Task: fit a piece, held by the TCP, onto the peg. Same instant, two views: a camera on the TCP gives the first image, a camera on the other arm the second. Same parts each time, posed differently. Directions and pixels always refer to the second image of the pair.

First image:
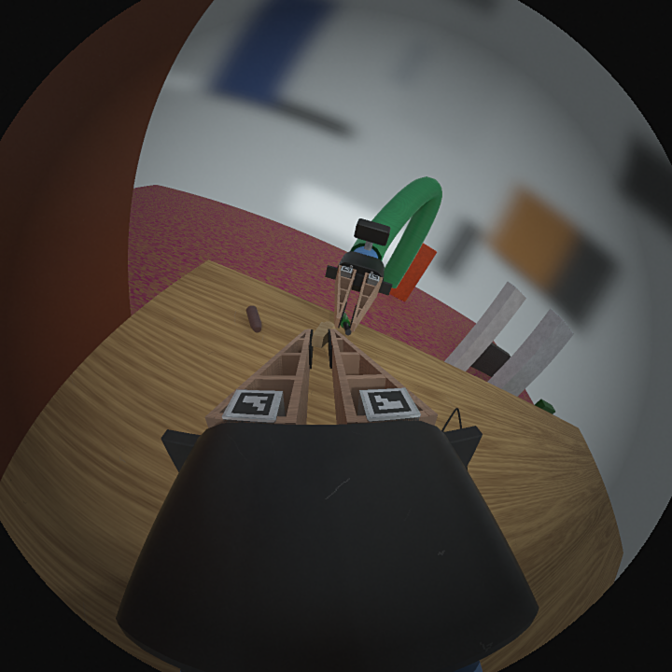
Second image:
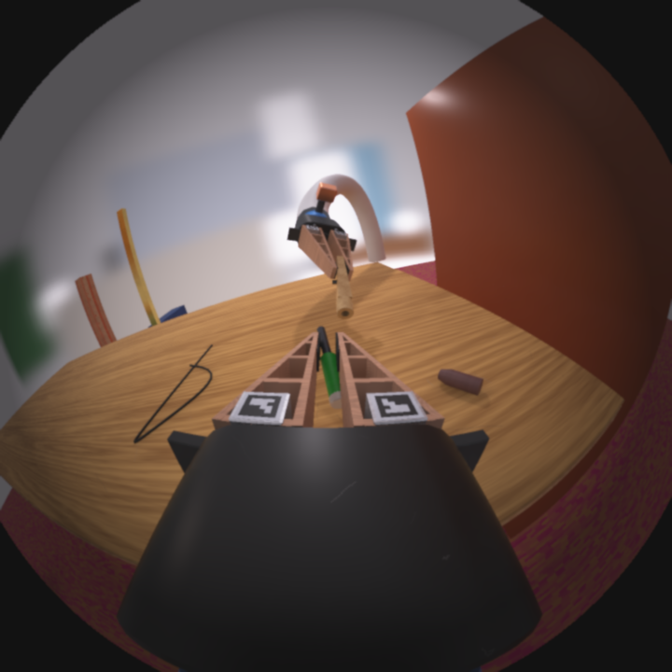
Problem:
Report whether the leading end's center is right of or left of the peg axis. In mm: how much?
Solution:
right, 24.5 mm

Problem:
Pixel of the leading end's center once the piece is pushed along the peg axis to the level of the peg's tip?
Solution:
[349, 323]

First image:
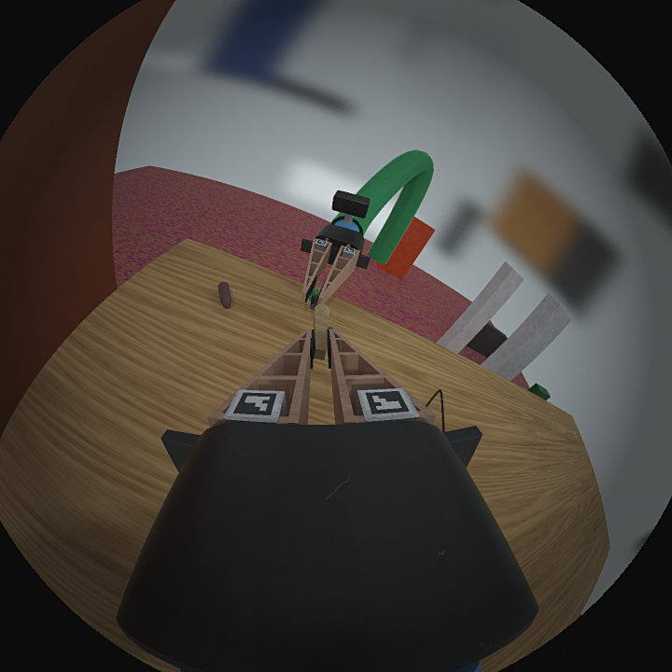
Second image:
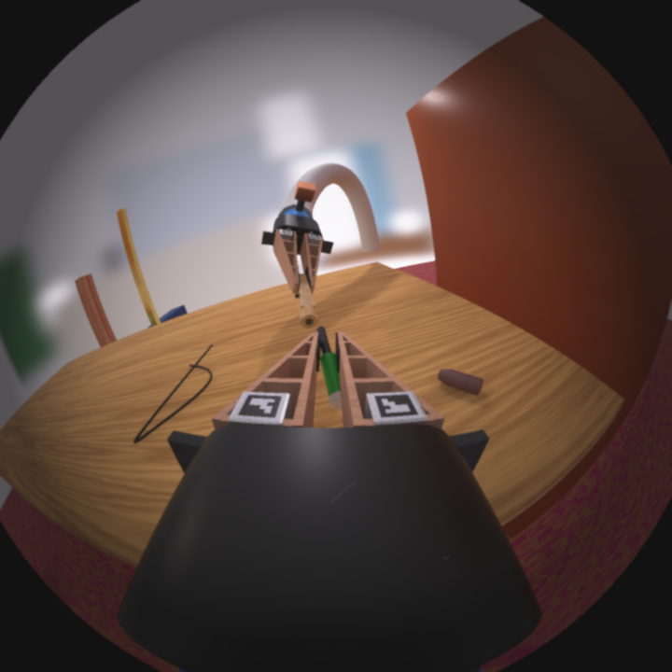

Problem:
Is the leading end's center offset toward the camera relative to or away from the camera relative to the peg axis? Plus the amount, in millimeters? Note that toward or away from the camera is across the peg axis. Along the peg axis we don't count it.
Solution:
toward, 2.6 mm

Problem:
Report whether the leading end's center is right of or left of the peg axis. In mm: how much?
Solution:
left, 8.2 mm

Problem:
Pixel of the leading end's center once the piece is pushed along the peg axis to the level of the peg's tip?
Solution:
[310, 329]

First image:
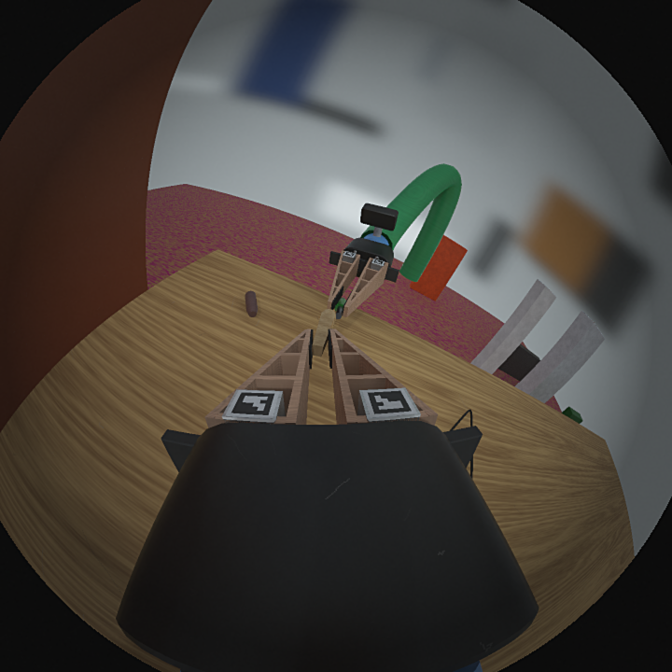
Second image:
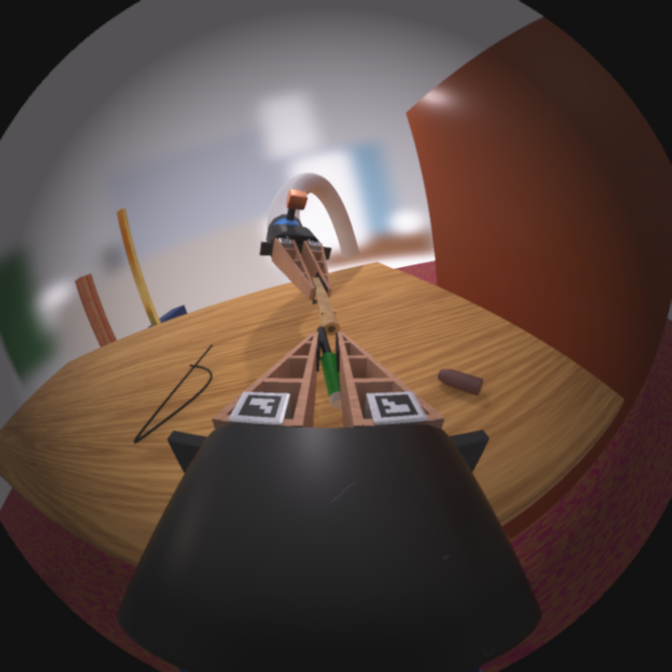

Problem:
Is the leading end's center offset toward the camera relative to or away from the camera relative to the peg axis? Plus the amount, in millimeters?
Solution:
away, 4.2 mm

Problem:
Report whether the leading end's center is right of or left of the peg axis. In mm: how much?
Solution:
right, 8.8 mm

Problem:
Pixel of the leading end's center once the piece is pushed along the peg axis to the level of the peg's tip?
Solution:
[331, 330]
